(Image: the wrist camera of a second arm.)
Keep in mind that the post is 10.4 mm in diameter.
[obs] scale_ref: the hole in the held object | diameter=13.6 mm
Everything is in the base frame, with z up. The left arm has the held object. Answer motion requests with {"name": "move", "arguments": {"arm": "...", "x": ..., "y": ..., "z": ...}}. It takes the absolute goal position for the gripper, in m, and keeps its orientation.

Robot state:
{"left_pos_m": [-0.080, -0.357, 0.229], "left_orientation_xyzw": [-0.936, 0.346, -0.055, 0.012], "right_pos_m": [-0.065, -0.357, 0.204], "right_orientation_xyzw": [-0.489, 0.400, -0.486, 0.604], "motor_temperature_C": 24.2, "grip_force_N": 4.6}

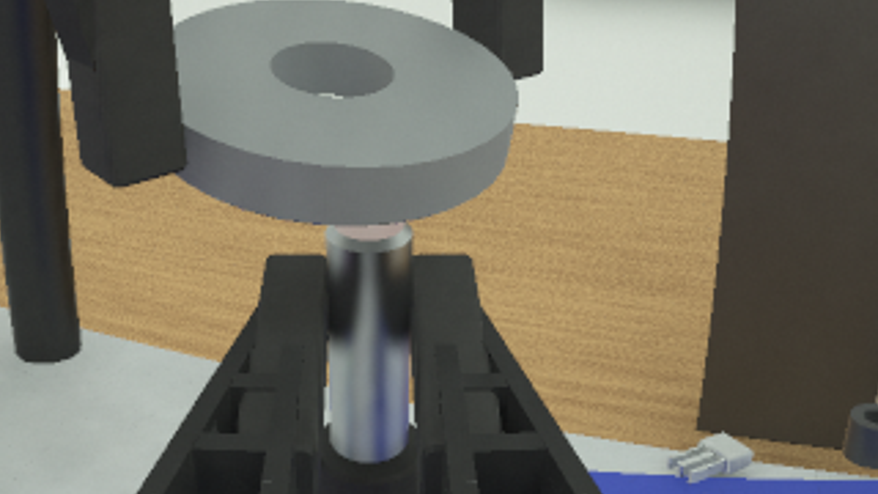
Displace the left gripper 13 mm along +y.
{"name": "move", "arguments": {"arm": "left", "x": -0.080, "y": -0.344, "z": 0.229}}
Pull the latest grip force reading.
4.6 N
